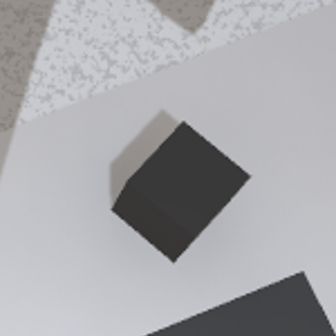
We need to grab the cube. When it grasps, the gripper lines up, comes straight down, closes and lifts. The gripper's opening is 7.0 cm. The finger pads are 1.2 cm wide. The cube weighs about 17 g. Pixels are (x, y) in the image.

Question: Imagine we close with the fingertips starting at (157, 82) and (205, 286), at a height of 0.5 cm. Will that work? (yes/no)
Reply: yes
